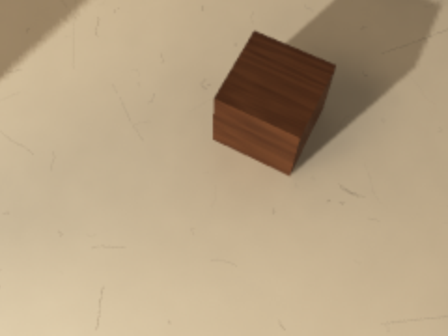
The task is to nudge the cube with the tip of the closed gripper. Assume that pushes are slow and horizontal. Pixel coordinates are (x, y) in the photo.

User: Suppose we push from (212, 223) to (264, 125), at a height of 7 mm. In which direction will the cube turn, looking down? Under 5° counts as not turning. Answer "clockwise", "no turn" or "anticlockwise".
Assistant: no turn
